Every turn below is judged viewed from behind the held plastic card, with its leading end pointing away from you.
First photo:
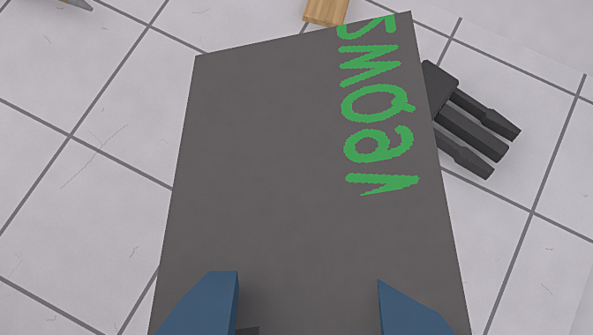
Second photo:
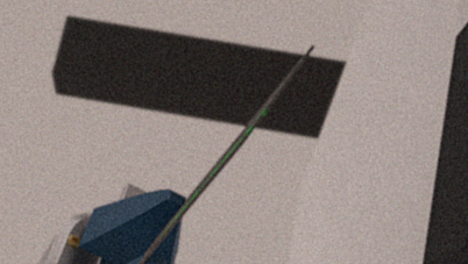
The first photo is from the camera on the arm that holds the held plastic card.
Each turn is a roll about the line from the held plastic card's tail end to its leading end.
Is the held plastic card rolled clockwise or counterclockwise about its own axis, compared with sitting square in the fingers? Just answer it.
counterclockwise
